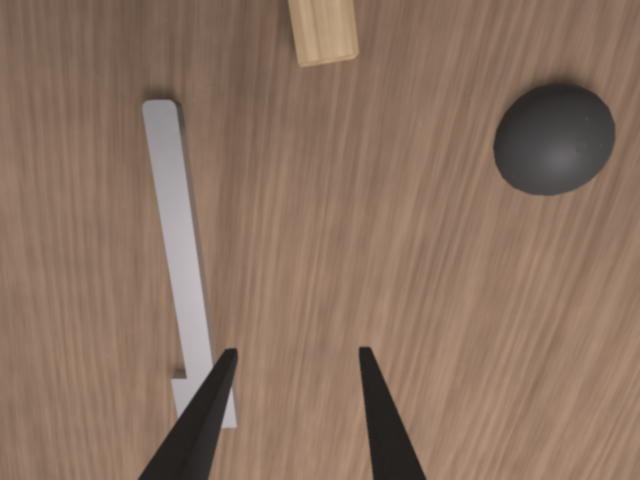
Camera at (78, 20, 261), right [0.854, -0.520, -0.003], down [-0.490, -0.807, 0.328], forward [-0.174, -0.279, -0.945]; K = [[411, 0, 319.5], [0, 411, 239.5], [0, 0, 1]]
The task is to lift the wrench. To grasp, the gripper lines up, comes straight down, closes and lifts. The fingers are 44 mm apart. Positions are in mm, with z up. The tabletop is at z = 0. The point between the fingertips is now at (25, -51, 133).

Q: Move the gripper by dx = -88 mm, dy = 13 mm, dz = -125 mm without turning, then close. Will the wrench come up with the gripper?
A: Yes.
